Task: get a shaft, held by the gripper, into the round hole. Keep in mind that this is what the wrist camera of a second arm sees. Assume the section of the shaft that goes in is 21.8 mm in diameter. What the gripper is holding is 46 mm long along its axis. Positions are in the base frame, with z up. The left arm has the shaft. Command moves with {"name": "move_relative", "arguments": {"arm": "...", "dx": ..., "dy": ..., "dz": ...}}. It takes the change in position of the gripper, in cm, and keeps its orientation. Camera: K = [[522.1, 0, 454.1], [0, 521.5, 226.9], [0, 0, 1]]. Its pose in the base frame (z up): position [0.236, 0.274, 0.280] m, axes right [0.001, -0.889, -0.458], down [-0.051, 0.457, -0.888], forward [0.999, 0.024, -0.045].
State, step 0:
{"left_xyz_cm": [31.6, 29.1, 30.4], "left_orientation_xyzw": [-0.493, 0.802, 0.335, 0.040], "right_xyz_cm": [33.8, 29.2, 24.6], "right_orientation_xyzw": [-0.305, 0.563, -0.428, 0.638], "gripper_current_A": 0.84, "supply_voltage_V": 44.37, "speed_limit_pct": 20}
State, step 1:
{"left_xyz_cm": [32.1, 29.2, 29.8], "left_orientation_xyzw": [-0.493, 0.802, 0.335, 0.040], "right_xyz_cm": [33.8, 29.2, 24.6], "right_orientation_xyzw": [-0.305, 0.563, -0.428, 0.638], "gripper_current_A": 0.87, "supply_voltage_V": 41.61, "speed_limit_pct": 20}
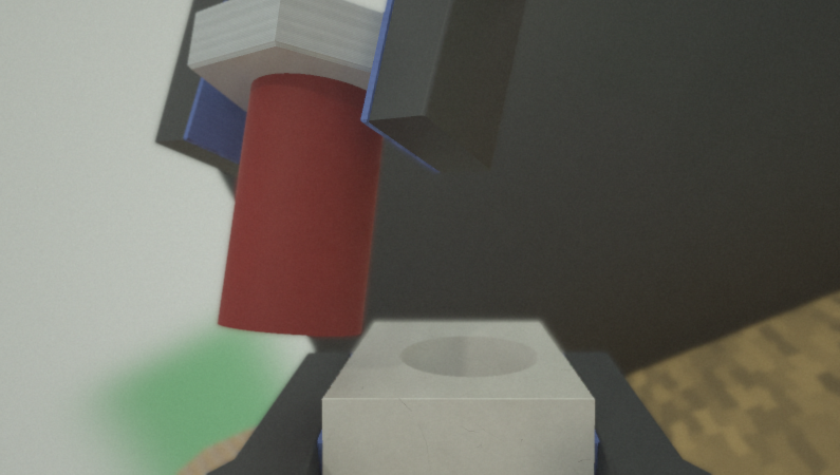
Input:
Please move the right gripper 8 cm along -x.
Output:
{"name": "move_relative", "arguments": {"arm": "right", "dx": -8.0, "dy": 0.0, "dz": 0.0}}
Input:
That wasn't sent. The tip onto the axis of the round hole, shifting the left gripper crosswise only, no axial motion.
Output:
{"name": "move_relative", "arguments": {"arm": "left", "dx": 1.4, "dy": -2.5, "dz": -1.3}}
